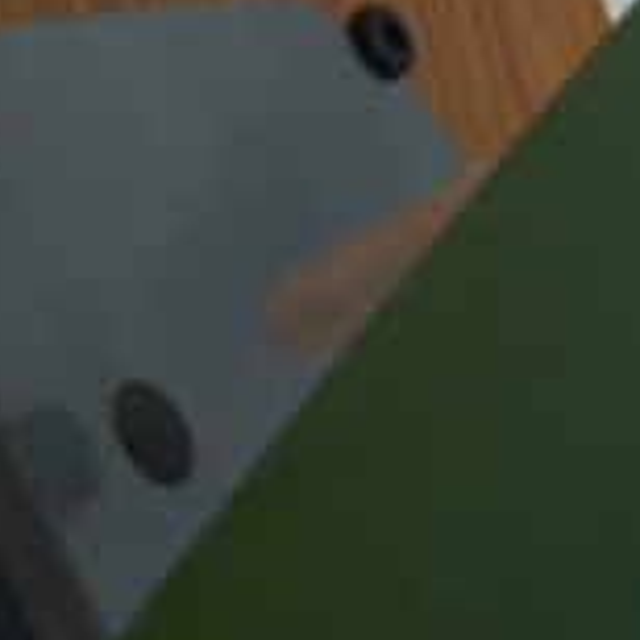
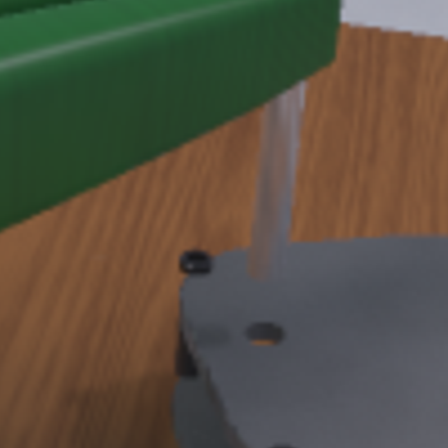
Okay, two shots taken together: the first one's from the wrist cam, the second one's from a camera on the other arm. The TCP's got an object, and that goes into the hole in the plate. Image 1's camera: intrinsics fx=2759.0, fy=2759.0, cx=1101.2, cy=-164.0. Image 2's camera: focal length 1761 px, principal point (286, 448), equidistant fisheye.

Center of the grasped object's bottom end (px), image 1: (300, 324)
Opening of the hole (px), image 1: (153, 433)
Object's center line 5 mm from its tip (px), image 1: (370, 284)
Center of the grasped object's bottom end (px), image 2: (265, 271)
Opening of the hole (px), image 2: (265, 333)
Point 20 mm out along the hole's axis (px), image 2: (276, 233)
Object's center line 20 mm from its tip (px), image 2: (277, 167)
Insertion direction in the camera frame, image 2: [-0.10, 0.77, 0.63]
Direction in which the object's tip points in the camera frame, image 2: [-0.10, 0.77, 0.63]
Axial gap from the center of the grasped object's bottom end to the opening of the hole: 12 mm
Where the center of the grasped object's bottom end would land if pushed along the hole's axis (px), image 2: (259, 329)
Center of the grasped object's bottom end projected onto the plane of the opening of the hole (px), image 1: (138, 415)

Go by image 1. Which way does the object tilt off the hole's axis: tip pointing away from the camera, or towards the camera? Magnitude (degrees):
0°

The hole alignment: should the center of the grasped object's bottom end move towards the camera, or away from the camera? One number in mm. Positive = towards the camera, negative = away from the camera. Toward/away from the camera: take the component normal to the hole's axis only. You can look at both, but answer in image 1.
-1

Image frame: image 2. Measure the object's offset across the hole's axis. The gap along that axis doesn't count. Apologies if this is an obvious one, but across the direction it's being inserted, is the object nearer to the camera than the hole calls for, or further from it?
further

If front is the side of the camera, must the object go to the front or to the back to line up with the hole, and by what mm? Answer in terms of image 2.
To the front, 1 mm.
